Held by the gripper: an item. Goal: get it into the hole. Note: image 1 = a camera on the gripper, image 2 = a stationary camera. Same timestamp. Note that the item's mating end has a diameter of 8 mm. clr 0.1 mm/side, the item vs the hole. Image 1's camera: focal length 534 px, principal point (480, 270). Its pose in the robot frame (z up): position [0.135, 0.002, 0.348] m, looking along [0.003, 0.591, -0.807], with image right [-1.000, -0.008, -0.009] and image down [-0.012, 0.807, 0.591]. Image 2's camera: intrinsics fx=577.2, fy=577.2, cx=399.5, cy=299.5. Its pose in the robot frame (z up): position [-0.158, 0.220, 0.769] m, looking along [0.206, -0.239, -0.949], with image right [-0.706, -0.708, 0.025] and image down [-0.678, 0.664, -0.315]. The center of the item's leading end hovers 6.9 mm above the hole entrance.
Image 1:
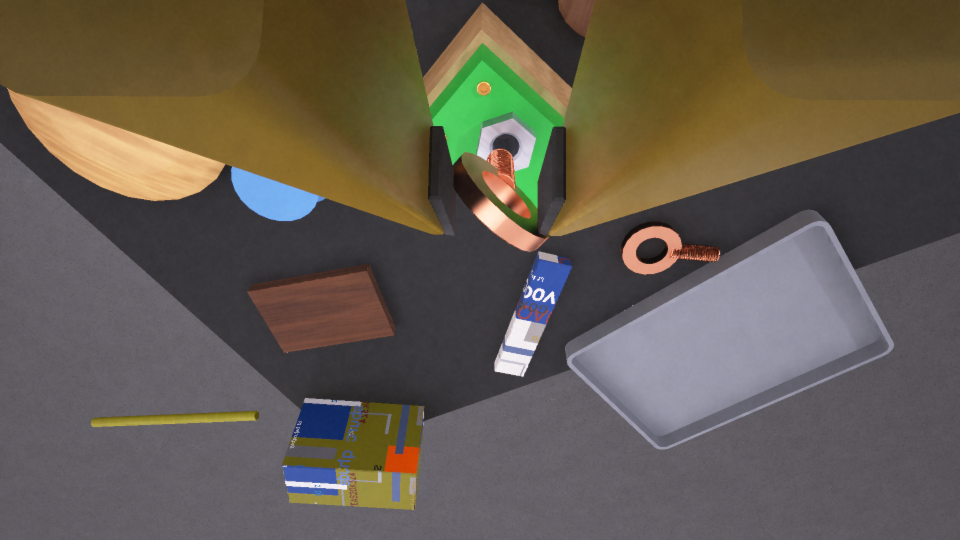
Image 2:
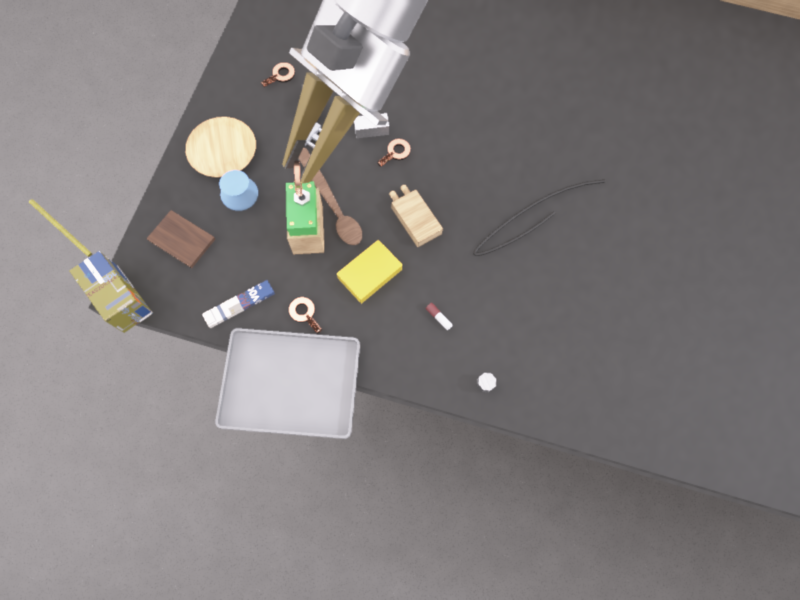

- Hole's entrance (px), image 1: (505, 148)
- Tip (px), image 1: (500, 161)
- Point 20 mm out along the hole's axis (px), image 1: (508, 177)
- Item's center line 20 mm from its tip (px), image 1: (500, 183)
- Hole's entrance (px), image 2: (301, 196)
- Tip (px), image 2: (299, 193)
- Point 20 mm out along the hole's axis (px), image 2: (299, 187)
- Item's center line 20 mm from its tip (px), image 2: (298, 182)
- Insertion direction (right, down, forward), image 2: [-0.03, 0.31, 0.95]
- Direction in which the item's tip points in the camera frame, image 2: [-0.11, 0.42, 0.90]
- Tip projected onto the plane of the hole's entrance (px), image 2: (299, 196)
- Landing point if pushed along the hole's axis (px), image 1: (499, 151)

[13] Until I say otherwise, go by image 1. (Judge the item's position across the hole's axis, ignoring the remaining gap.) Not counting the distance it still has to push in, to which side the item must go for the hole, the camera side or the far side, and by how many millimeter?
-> To the camera side, 1.0 mm.

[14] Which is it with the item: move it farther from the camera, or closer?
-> Move it closer to the camera, 1.0 mm.

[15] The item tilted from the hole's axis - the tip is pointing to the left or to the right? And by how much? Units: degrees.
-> 1° right

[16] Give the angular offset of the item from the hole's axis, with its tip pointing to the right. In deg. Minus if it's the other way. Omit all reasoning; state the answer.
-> 1

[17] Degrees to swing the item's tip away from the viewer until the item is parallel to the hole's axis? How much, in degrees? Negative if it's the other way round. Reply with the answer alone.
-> -8

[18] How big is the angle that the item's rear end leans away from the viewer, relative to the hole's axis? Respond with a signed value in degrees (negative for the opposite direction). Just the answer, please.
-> -8

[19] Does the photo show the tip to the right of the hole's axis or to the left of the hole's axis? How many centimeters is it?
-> 0.20 cm left

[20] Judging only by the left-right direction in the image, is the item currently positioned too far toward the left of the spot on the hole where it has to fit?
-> Yes

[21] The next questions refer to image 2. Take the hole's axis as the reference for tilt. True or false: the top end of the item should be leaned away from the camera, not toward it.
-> False

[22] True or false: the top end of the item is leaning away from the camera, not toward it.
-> True
